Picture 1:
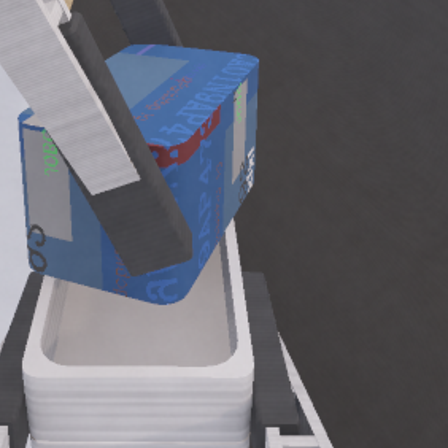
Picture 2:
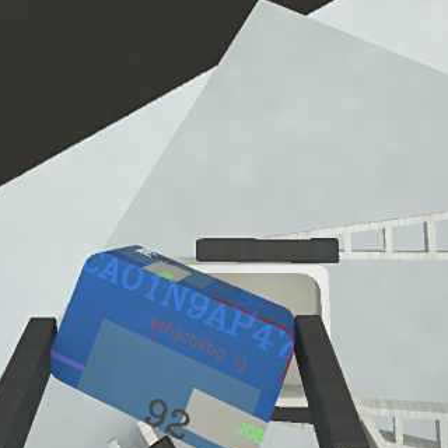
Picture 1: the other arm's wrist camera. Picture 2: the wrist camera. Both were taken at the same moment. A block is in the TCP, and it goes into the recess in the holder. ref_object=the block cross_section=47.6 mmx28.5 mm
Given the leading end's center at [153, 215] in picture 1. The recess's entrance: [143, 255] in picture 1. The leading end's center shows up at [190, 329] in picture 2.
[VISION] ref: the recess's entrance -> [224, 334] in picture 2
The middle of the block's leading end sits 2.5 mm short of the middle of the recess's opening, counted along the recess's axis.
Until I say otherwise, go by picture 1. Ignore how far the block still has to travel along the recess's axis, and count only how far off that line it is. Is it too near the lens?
No
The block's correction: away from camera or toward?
Toward the camera.
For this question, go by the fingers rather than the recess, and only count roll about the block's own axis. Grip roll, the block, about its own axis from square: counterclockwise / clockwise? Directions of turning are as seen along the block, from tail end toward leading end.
clockwise
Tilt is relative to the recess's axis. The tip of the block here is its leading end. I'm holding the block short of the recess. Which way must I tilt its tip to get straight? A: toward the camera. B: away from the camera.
B
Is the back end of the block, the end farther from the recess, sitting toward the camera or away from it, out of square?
Away from it
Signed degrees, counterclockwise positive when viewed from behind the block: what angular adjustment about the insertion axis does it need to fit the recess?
+22
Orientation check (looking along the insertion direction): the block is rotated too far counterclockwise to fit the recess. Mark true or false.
False
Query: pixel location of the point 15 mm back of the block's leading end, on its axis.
[152, 143]
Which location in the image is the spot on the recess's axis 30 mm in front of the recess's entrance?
[140, 106]
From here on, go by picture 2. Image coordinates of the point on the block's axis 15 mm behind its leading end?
[178, 342]
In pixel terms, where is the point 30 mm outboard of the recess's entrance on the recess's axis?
[218, 365]
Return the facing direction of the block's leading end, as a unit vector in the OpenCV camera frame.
[0.18, 0.14, 0.97]
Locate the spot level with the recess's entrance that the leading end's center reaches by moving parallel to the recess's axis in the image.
[191, 327]
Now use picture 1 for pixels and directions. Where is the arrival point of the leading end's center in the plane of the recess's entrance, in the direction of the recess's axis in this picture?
[153, 226]
